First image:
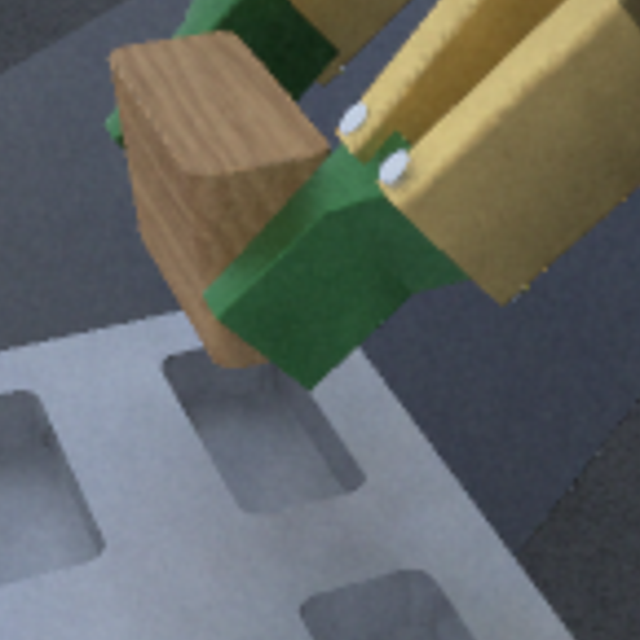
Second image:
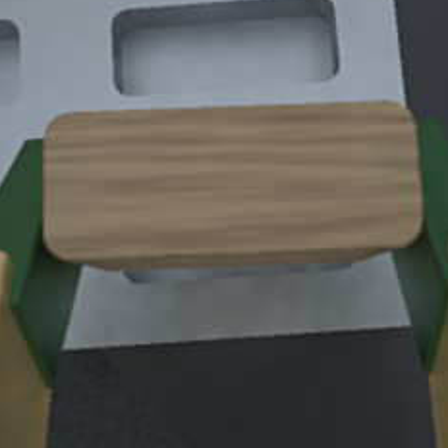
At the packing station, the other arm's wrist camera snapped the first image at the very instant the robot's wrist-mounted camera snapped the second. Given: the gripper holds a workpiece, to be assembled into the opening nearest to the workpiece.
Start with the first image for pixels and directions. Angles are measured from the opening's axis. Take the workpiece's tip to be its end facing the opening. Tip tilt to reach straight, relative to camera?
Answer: 2° away from the camera.
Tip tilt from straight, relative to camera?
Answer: 2° toward the camera.
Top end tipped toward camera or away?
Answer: away
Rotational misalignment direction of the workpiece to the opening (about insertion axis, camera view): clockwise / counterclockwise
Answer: clockwise
